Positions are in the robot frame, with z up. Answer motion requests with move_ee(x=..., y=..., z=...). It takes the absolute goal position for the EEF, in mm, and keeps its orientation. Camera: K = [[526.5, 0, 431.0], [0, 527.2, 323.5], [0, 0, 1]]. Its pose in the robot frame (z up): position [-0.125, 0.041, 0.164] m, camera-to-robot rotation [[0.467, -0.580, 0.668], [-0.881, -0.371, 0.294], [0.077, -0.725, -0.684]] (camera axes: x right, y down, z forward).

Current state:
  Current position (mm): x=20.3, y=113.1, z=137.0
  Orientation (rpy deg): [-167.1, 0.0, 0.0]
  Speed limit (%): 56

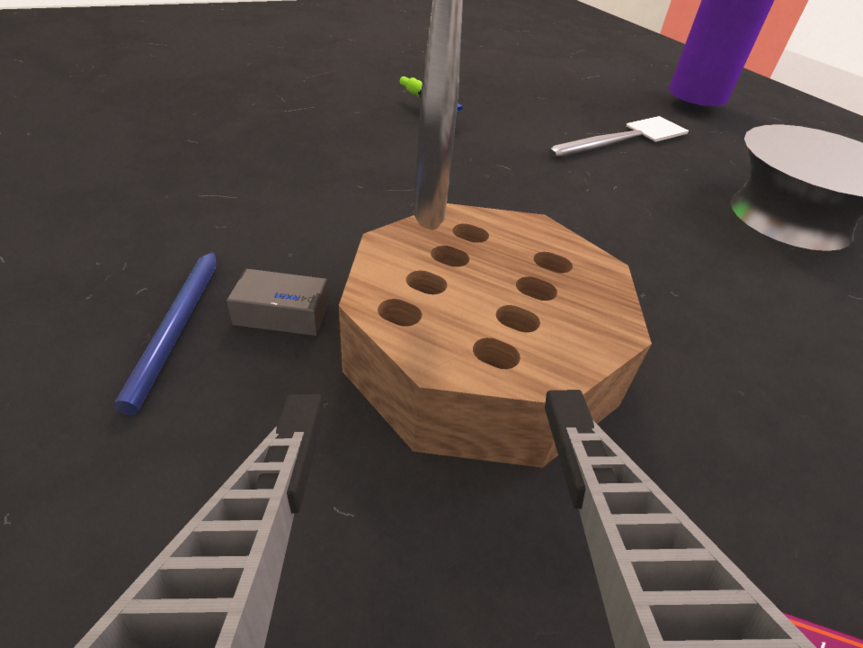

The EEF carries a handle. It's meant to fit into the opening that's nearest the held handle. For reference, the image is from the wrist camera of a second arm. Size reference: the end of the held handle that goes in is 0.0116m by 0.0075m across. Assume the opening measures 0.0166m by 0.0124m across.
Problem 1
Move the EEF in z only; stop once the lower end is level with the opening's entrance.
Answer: move_ee(x=20.3, y=113.1, z=112.1)
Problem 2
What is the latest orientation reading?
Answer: [-167.1, 0.0, 0.0]
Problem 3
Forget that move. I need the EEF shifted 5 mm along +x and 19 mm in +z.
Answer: move_ee(x=25.3, y=113.1, z=156.0)
